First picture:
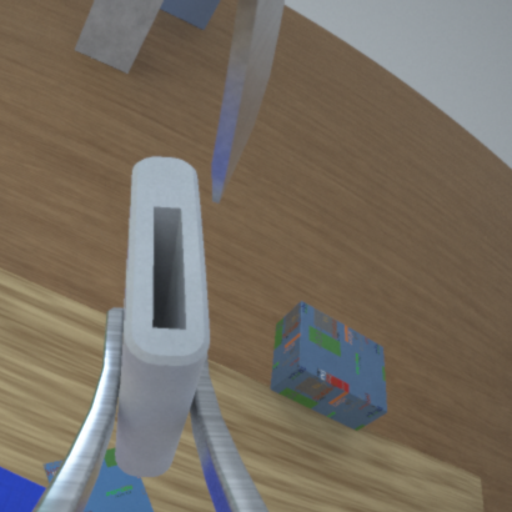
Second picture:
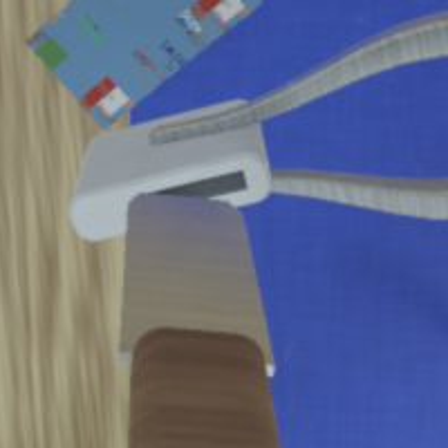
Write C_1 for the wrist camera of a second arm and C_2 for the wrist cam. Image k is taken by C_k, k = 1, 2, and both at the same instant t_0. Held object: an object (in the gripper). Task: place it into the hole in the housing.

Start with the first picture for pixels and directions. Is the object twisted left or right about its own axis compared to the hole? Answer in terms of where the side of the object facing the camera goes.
left
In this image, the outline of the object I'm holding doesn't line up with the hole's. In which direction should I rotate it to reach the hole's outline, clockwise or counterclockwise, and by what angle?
Counterclockwise, 21°.
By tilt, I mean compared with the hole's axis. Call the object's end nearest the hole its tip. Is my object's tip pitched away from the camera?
Yes.
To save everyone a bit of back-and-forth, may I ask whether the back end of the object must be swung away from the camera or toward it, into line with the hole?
Away
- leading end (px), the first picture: (235, 160)
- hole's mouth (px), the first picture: (168, 262)
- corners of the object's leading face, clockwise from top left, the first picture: (248, 124), (253, 126), (219, 203), (212, 201)
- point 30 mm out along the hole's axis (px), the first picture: (189, 109)
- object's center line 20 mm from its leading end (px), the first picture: (260, 33)
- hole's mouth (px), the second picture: (190, 192)
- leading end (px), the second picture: (183, 198)
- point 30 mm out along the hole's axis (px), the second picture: (189, 241)
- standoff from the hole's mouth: 22.7 mm
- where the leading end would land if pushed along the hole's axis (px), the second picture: (184, 164)
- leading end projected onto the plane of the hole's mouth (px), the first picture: (211, 267)
